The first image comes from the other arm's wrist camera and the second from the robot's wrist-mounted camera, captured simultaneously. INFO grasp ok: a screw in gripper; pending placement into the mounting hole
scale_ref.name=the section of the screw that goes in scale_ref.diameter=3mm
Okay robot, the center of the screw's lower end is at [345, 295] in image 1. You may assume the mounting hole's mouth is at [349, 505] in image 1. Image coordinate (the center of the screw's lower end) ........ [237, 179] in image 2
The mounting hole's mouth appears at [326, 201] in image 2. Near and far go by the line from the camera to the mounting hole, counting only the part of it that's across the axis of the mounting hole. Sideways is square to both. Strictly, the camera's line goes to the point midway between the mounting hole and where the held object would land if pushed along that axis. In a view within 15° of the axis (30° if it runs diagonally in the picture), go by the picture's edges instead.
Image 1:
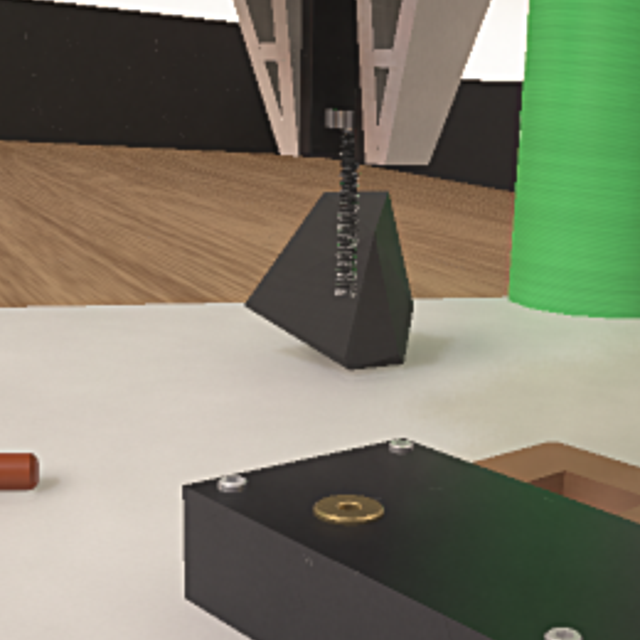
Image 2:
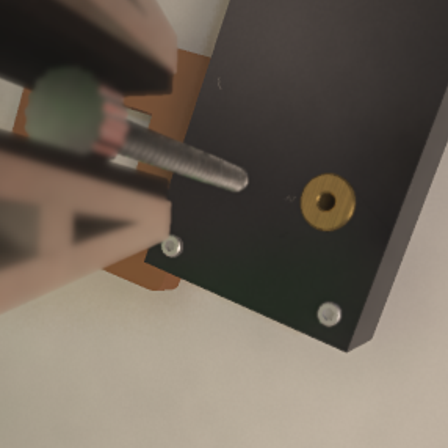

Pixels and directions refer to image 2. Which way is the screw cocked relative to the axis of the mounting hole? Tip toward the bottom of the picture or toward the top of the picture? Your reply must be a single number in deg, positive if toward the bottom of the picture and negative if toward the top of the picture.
0
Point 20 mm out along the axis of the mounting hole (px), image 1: [353, 376]
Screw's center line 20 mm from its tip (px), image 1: [350, 148]
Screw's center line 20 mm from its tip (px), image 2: [114, 133]
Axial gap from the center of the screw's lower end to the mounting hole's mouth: 31.5 mm
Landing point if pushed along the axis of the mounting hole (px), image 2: [323, 212]
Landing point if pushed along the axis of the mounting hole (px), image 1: [339, 502]
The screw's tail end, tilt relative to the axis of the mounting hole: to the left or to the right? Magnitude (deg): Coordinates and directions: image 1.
0 degrees
